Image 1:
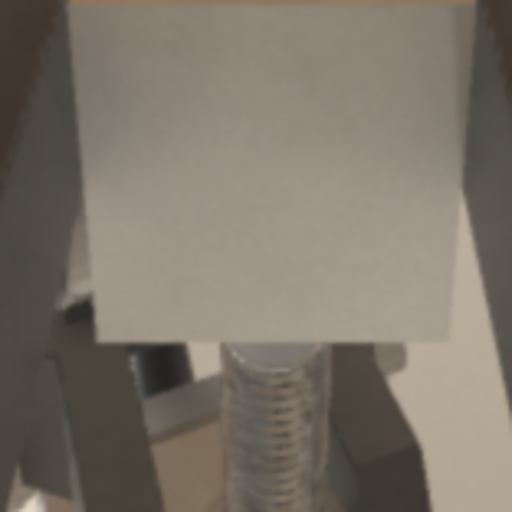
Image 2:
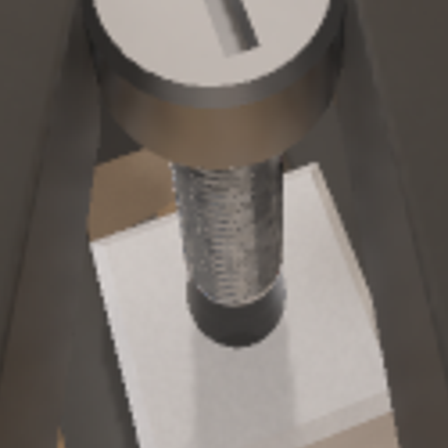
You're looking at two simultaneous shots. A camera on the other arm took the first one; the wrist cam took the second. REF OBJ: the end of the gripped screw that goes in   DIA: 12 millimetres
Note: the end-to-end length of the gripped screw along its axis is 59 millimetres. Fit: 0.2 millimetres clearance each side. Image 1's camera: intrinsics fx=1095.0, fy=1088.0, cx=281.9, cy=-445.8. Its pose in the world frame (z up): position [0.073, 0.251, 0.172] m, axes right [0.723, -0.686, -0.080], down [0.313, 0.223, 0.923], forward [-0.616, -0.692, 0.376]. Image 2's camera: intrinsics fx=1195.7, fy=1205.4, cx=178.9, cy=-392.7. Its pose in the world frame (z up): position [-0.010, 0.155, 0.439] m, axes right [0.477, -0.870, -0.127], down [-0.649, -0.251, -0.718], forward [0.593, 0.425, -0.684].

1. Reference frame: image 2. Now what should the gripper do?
It's lined up and straight, so push it straight in.
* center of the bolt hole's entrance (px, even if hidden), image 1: (274, 231)
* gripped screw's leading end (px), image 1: (275, 310)
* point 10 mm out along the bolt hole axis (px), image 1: (274, 299)
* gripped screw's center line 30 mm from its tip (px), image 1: (274, 489)
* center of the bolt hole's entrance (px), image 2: (236, 291)
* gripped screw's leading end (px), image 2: (233, 252)
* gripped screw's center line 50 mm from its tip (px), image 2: (216, 27)
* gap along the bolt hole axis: 0.0116 m
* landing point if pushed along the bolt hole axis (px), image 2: (236, 290)
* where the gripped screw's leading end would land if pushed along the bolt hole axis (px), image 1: (274, 231)
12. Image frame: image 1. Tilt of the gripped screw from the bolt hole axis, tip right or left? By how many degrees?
0°
